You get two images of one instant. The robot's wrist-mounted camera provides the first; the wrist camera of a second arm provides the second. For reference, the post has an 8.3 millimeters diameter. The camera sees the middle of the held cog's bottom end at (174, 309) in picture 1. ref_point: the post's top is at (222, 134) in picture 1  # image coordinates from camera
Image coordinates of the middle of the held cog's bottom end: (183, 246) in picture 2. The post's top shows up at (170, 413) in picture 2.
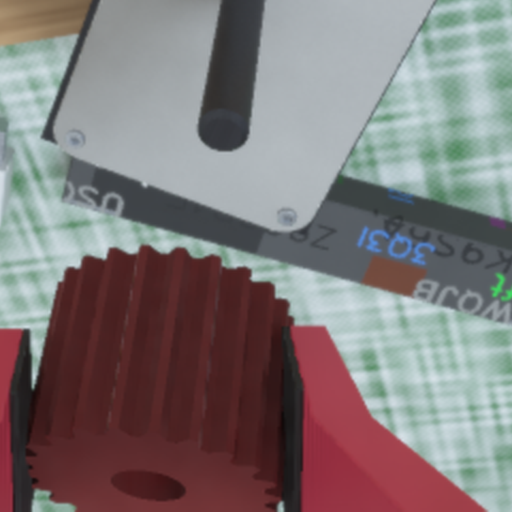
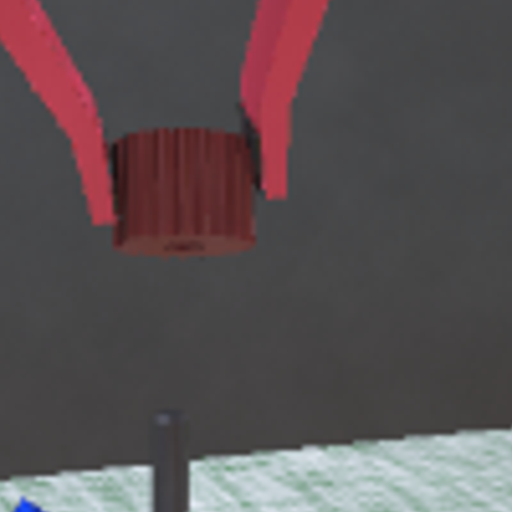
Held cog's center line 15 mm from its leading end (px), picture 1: (157, 420)
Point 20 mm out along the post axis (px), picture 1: (209, 216)
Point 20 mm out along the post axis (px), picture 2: (170, 325)
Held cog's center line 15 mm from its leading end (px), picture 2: (182, 179)
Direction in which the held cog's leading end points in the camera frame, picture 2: [0.01, 1.00, 0.06]
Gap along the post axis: 37 mm
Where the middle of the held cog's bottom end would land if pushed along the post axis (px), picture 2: (182, 411)
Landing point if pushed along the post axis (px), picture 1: (204, 140)
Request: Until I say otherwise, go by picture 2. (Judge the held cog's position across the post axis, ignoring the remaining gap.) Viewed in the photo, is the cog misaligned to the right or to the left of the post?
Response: Right
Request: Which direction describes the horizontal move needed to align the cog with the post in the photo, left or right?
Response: Left
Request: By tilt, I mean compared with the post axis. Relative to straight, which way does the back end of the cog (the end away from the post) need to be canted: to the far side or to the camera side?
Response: Camera side
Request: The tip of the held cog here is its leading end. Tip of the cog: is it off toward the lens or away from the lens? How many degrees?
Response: Toward the lens, 17°
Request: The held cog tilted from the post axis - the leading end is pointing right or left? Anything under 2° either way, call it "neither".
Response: neither
